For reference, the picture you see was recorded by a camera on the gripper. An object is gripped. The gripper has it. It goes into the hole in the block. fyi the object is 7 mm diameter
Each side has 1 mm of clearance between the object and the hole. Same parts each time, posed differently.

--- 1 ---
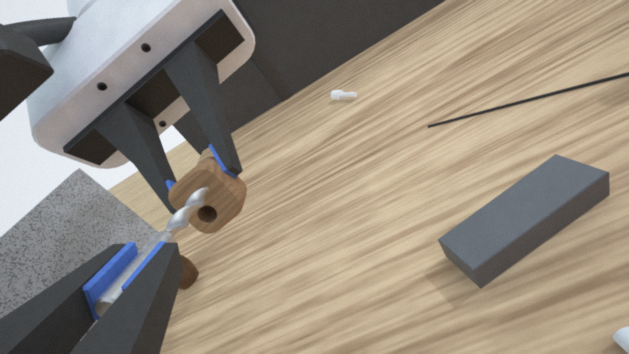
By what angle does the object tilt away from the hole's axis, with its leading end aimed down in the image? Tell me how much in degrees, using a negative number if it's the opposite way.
-6

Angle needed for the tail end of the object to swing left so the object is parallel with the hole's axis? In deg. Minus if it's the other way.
-7
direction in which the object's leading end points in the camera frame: [-0.01, -0.36, 0.93]

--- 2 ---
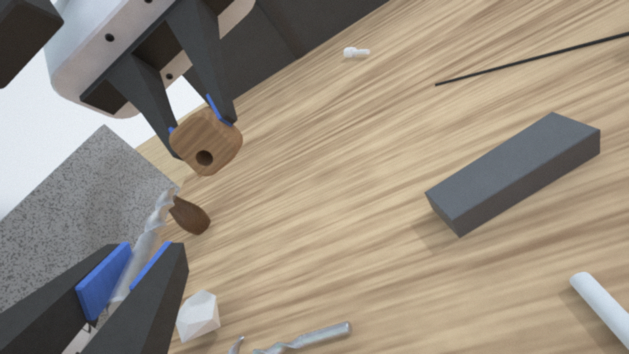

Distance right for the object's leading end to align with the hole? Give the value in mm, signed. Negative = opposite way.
8.5

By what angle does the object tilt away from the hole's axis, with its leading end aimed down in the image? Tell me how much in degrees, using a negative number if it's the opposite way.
0

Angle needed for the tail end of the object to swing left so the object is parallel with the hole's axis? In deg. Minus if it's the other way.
12
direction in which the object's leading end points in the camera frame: [-0.26, -0.36, 0.90]

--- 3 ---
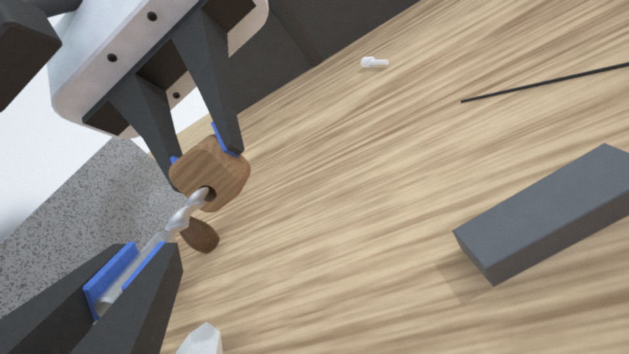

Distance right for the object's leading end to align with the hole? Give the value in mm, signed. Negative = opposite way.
-0.7

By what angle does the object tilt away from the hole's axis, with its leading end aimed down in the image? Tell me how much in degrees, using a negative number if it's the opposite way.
0

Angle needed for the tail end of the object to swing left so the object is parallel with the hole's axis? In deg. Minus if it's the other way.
0
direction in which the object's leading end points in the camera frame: [-0.01, -0.36, 0.93]
